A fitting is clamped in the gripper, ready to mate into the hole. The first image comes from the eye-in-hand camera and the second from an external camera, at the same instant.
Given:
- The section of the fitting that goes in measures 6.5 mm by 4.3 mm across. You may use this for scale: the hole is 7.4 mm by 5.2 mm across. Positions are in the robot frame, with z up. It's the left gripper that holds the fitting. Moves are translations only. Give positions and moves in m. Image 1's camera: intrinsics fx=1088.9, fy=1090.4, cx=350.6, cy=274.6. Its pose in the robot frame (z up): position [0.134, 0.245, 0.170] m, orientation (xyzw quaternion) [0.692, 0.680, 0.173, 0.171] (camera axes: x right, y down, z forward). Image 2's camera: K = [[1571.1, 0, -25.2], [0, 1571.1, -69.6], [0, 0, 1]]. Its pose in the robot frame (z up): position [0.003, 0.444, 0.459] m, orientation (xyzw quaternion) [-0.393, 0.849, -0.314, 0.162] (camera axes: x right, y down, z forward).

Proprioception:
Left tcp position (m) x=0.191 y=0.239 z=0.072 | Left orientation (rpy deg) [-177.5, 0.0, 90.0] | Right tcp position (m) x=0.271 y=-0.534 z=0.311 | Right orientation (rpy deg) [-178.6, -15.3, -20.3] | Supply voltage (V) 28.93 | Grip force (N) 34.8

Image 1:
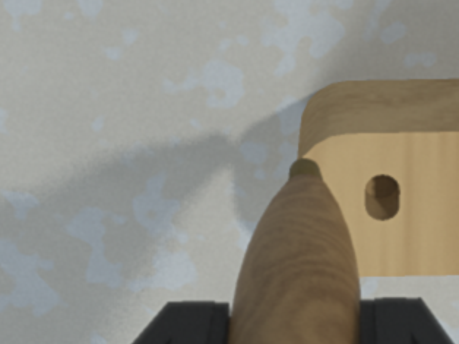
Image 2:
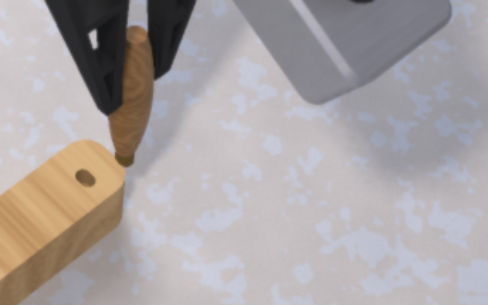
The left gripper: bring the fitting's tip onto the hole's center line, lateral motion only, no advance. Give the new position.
x=0.198 y=0.250 z=0.072
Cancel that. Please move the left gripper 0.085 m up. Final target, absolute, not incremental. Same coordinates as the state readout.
x=0.191 y=0.239 z=0.157
